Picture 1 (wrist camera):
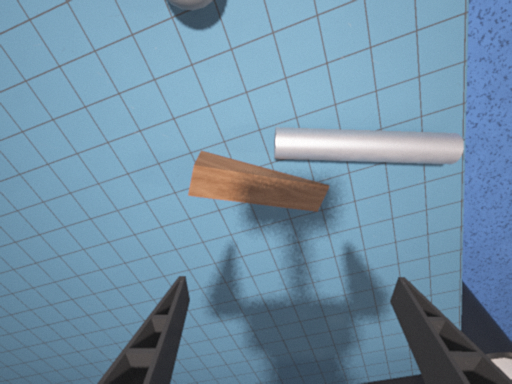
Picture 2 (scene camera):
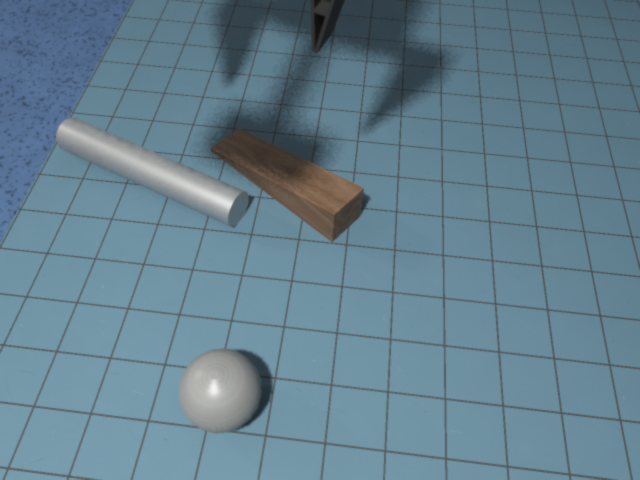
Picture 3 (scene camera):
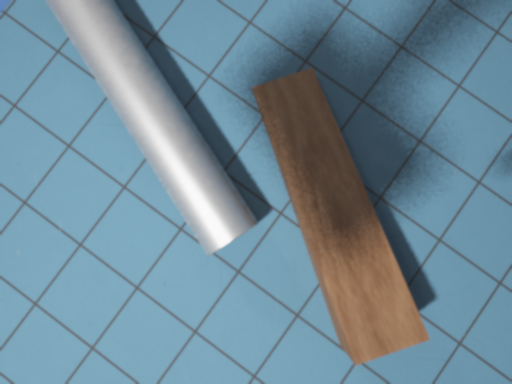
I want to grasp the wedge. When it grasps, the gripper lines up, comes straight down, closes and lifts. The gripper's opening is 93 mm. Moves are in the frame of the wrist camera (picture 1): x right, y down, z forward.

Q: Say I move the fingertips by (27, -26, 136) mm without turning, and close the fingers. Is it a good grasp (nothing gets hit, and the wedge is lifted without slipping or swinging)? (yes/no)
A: no

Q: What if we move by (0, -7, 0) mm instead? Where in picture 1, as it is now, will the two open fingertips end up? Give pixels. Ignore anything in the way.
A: (188, 272) and (393, 273)

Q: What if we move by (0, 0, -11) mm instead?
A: (181, 297) and (407, 299)

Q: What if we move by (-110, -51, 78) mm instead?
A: (63, 182) and (190, 182)

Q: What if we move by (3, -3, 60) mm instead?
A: (214, 253) and (353, 254)

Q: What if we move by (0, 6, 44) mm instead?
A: (205, 273) and (357, 274)

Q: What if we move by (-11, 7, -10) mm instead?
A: (156, 313) and (379, 314)

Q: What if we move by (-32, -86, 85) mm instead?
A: (173, 136) and (296, 135)
